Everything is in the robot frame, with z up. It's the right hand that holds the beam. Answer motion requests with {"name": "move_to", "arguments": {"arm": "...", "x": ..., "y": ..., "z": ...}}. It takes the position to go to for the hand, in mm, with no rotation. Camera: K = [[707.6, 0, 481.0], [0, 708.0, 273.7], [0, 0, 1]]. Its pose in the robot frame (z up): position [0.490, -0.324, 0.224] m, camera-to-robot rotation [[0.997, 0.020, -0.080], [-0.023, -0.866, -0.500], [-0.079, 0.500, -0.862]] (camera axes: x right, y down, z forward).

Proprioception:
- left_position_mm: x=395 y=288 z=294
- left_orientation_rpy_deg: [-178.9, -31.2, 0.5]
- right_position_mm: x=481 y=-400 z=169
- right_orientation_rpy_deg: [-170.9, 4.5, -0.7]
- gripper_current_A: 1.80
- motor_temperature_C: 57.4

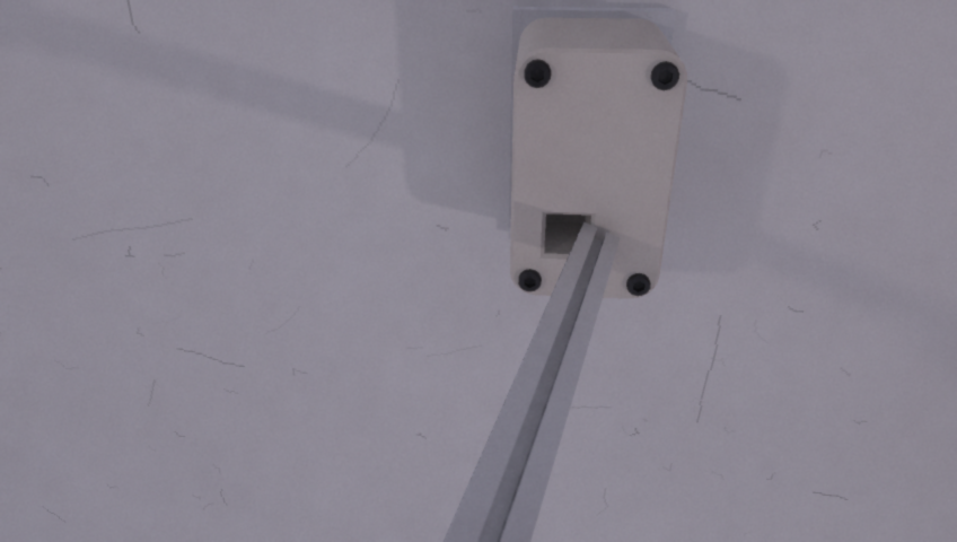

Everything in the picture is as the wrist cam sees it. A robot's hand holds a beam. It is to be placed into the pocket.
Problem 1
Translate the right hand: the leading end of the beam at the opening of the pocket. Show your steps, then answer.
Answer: Now at x=481 y=-400 z=169
Move by x=-7 y=2 z=-2
x: 481 - 7 = 474
y: -400 + 2 = -398
z: 169 - 2 = 167
Answer: {"name": "move_to", "arguments": {"arm": "right", "x": 474, "y": -398, "z": 167}}
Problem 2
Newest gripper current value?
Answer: 1.80 A
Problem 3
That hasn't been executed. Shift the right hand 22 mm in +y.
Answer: {"name": "move_to", "arguments": {"arm": "right", "x": 481, "y": -378, "z": 169}}
